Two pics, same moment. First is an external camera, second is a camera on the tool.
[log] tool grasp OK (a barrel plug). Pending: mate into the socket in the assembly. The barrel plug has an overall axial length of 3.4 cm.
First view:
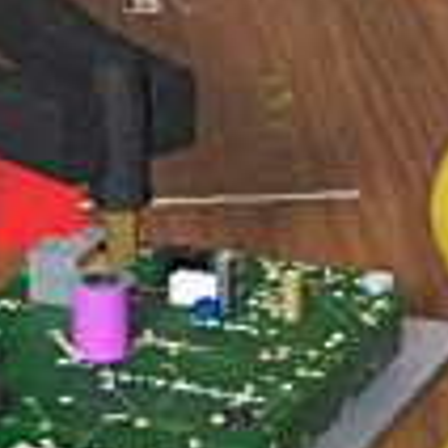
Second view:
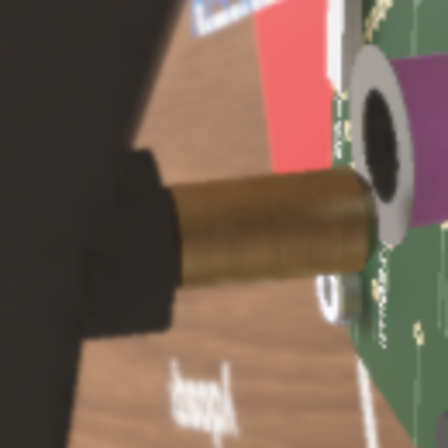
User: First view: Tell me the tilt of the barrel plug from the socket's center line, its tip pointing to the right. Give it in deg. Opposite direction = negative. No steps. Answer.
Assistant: 1
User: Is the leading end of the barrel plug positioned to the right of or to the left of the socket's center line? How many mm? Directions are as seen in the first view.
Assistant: Right, 3.5 mm
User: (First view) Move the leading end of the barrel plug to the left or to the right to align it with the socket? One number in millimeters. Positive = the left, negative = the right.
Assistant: 3.5
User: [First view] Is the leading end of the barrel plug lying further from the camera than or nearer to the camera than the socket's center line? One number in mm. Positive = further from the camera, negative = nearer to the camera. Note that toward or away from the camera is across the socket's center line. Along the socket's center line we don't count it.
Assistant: 1.5
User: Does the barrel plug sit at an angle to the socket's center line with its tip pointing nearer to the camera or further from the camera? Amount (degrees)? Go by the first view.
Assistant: Further, 2°
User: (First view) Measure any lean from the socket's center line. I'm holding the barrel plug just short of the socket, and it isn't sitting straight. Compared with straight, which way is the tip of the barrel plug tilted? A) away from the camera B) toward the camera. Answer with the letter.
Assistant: A
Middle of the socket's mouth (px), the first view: (101, 279)
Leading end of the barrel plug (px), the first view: (123, 266)
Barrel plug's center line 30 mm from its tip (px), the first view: (116, 84)
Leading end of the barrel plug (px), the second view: (368, 217)
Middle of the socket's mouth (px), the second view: (381, 146)
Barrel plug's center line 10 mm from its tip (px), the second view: (175, 237)
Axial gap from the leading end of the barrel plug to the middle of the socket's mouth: 1.5 mm
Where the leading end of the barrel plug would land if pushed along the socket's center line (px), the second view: (397, 213)
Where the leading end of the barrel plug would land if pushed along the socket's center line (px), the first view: (123, 275)
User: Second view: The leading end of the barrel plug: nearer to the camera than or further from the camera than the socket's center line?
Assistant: Nearer
